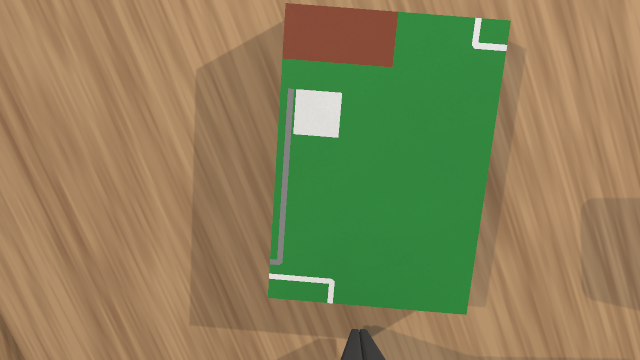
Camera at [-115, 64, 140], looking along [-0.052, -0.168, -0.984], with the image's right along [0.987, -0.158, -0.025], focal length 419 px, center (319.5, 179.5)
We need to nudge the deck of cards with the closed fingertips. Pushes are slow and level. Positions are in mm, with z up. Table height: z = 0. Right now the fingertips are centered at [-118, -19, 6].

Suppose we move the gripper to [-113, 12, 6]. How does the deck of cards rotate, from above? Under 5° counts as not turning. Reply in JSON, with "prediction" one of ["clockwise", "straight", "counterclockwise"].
{"prediction": "straight"}
